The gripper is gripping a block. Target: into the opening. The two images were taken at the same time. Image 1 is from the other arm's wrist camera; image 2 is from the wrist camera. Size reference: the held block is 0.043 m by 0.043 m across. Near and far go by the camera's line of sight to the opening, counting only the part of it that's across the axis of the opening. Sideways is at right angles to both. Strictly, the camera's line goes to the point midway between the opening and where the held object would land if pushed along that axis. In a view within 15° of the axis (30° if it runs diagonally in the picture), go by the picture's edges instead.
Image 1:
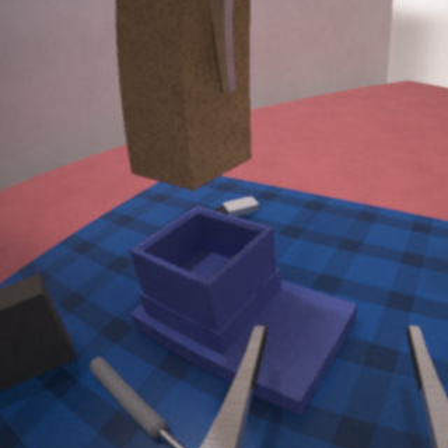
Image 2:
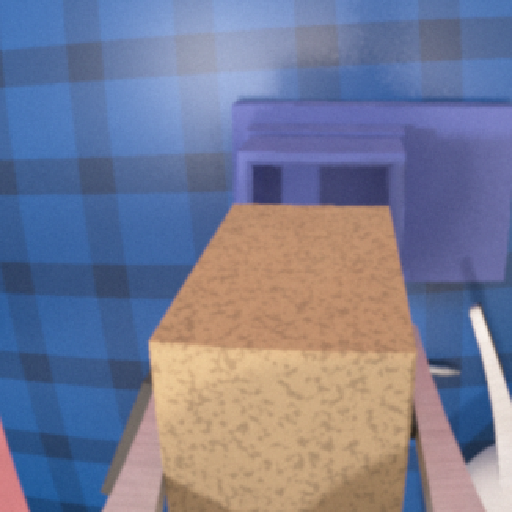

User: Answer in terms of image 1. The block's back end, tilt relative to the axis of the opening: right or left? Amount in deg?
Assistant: right, 0.2°

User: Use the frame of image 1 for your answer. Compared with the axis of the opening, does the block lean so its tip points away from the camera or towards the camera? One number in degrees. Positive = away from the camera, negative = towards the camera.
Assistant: 0.0

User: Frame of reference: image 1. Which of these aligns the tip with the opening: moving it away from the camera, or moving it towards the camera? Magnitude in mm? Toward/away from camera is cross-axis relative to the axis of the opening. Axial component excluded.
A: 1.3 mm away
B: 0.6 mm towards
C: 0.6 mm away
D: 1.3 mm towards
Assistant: D

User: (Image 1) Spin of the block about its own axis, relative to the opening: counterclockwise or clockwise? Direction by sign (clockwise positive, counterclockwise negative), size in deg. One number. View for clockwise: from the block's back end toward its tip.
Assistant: 0.0

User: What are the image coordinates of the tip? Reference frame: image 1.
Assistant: x=191, y=166

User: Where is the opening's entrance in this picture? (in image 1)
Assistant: x=201, y=238

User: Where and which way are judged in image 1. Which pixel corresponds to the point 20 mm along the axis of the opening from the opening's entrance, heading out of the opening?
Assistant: x=196, y=205

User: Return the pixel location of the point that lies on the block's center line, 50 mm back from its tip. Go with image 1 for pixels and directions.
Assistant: x=183, y=63

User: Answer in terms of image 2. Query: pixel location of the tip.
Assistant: x=310, y=276

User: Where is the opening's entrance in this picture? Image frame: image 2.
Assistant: x=320, y=234

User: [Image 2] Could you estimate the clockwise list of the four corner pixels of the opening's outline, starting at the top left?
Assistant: x=251, y=166, x=390, y=168, x=386, y=297, x=254, y=294

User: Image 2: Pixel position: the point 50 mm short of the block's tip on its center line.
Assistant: x=296, y=363

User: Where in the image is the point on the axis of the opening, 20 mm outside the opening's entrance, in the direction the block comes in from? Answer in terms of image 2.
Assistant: x=317, y=254

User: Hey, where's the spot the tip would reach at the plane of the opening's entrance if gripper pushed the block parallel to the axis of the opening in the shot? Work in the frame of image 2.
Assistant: x=318, y=231

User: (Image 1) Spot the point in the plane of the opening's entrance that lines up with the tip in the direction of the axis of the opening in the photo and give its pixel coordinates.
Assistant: x=201, y=237
